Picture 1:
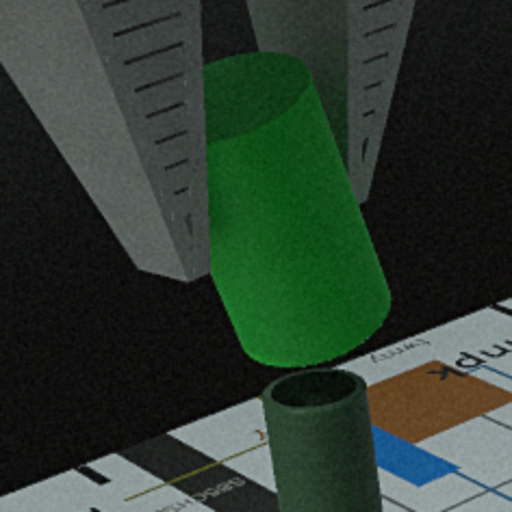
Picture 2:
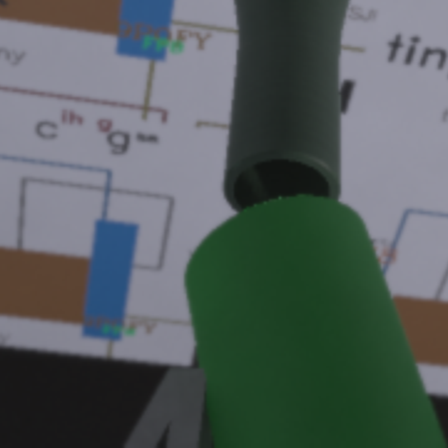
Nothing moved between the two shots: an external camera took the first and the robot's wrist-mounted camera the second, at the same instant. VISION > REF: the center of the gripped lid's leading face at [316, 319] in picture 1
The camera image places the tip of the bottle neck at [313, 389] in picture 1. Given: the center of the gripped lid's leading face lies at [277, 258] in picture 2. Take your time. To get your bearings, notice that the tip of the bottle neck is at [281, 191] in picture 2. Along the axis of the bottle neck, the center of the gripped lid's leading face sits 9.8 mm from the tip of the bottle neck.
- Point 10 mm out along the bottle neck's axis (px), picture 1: [302, 314]
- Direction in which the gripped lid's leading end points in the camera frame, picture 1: [0.20, 0.73, 0.66]
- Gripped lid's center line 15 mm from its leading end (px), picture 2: [316, 402]
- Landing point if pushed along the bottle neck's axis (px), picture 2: [281, 178]
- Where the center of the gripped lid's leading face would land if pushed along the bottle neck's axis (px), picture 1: [327, 392]
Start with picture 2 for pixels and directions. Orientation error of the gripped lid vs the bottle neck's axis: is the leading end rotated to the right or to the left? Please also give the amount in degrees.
Left, 16°
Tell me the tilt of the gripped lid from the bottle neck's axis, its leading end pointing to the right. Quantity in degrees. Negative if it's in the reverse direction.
-16
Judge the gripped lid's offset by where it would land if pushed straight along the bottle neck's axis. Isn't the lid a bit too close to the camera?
Yes
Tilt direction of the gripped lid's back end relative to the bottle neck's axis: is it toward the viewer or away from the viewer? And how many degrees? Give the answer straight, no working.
Toward, 1°
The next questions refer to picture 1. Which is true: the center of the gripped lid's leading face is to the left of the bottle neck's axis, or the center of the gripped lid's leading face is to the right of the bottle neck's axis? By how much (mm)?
Right, 1.5 mm
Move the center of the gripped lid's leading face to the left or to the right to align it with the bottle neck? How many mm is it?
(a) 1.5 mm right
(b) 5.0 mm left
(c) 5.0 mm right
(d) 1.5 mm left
d
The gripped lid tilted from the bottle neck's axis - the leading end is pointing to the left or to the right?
Right
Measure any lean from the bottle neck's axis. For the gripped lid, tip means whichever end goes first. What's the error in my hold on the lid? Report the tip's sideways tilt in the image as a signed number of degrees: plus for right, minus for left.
11°
